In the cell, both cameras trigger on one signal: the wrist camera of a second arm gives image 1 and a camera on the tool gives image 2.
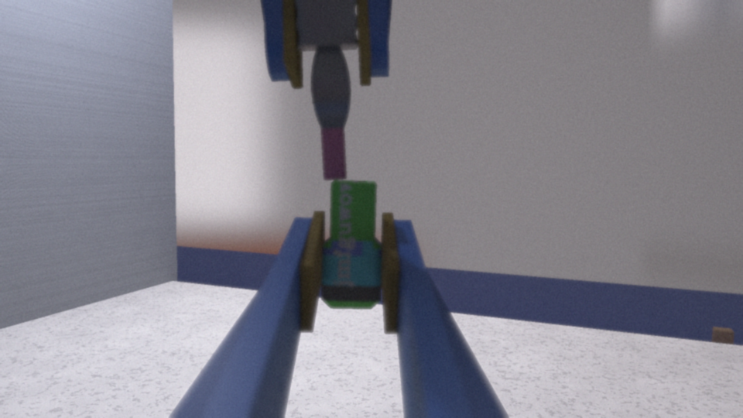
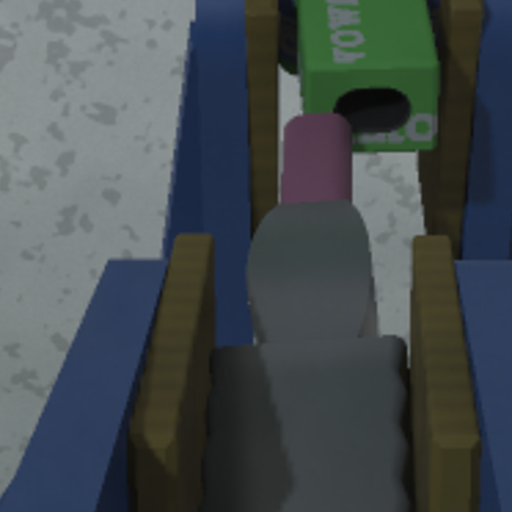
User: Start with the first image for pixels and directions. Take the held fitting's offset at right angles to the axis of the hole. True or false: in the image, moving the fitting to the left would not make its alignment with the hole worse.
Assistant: False

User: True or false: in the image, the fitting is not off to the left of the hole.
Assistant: False

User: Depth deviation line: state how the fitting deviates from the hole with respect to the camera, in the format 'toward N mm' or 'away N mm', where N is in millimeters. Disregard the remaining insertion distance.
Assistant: toward 1.1 mm

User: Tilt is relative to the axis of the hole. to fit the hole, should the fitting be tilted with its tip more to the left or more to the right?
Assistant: left

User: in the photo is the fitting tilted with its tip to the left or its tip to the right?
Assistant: right

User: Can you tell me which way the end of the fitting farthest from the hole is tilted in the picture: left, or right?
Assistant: Left

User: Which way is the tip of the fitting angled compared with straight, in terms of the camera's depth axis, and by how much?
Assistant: Away from the camera, 2.8°

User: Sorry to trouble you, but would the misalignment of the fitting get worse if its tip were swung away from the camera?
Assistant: Yes
